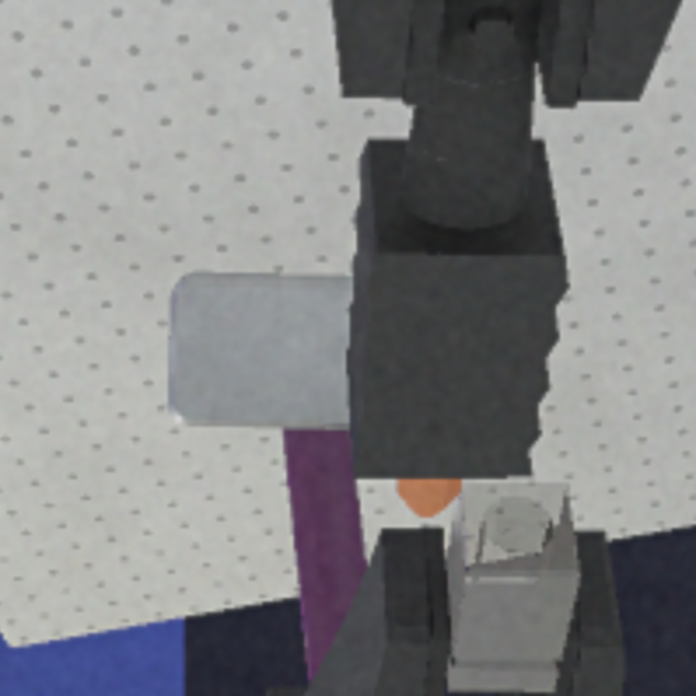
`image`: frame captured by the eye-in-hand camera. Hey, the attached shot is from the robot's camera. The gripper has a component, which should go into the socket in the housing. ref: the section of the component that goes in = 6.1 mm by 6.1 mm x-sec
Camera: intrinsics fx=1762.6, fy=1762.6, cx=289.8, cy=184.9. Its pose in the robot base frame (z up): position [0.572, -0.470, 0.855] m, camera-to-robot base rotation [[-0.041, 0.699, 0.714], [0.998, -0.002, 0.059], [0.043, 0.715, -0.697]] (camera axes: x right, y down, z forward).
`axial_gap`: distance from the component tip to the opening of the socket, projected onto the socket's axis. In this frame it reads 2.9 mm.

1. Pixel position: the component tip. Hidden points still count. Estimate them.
(425, 507)
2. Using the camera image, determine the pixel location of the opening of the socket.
(518, 525)
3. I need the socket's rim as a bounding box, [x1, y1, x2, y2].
[483, 497, 553, 554]
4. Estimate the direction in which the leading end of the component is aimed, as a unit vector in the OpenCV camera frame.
[-0.02, 0.73, 0.69]
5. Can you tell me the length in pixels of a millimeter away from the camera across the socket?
8.1
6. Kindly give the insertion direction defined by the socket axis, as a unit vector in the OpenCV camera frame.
[-0.02, 0.73, 0.69]
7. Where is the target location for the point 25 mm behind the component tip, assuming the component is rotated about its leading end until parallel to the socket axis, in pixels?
(445, 341)
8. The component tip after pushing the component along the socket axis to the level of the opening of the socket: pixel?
(423, 525)
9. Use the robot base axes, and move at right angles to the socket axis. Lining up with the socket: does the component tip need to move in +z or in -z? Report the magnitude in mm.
0 mm
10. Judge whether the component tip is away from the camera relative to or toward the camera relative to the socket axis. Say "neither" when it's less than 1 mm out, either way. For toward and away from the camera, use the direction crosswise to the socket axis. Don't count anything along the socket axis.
Toward
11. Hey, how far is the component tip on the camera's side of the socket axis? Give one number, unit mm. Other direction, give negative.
2
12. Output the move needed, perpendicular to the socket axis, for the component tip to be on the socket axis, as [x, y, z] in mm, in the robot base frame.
[-0.2, 9.6, 0.3]
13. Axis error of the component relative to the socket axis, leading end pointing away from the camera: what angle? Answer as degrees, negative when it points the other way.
0
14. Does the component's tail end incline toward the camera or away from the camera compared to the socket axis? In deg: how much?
0 degrees
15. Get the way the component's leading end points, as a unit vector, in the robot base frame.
[1.00, 0.02, 0.04]
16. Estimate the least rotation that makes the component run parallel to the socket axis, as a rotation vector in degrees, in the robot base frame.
[0, 0, 0]
